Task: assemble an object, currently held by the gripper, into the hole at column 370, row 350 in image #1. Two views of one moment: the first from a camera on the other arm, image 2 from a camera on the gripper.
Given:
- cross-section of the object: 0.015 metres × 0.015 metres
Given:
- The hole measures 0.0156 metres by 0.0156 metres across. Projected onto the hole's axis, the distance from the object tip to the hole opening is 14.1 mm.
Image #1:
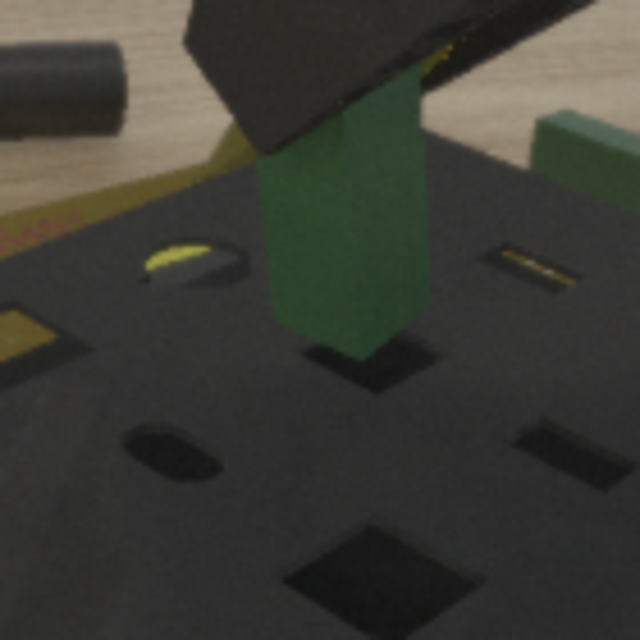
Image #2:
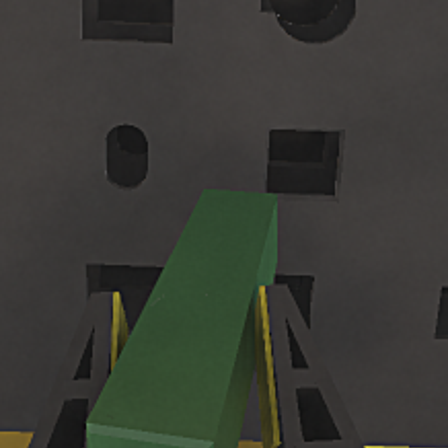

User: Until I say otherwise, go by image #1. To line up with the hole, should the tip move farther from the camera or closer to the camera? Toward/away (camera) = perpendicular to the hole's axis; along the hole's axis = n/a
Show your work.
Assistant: Image #1: tip at (353, 316), hole at (370, 350)
Image #2: tip at (241, 223), hole at (303, 164)
Let g be the gap along the axis, d the offset away from image #1's camera, and s the offset to the right in image #1
s ≈ -2.9 mm
In image #1 it looks 4.4 mm out along the axis: 0.86 g + 0.51 d = 4.4
In image #2 it looks -15.5 mm across the axis (right is positive): 0.94 d + 0.33 s = -15.5
Solving: g = 14.3 mm, d = -15.5 mm
Answer: Farther
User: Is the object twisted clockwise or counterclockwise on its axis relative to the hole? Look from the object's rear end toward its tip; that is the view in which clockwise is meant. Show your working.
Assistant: Across its tip, its midline runs from (313, 299) to (393, 334)
Matched to the hole, that would run from (315, 297) to (391, 335)
So it's rolled about 3° counterclockwise
Answer: Counterclockwise
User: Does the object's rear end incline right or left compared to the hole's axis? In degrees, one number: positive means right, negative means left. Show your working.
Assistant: Tip at (353, 316)
20 mm back along its center line: (343, 191)
If it were straight, that would be at (363, 180)
The difference has a component of 19.2 px left
At about 7.83 px/mm, that's 19.2 / 7.83 = 2.5 mm
Its rear end leans asin(2.5 / 20) = 7° that way, so its tip points right
Answer: -7
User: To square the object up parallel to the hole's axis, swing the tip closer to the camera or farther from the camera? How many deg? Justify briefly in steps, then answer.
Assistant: If it were straight, the object would be seen about 61° from end-on
It's seen about 53° from end-on
Its rear end leans 61 - 53 = 8° closer to the camera, so its tip points farther from the camera
Answer: 8° closer
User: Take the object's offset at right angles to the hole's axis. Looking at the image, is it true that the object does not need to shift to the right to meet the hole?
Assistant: No
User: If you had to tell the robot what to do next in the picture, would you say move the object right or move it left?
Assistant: I'd say move it right.
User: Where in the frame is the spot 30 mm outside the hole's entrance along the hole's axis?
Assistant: (387, 163)
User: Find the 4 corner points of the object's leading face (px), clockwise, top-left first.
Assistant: (281, 324), (345, 274), (424, 308), (361, 361)
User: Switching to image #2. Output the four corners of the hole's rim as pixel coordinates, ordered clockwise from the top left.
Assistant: (270, 130), (341, 133), (335, 198), (265, 195)
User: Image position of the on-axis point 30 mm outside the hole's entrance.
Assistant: (323, 232)
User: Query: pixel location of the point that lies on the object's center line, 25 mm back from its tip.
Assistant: (217, 292)
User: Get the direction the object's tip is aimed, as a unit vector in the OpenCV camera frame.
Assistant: [0.20, -0.24, 0.95]
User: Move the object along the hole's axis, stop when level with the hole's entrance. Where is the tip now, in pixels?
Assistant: (239, 193)
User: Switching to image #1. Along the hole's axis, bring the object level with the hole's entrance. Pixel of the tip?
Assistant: (345, 405)
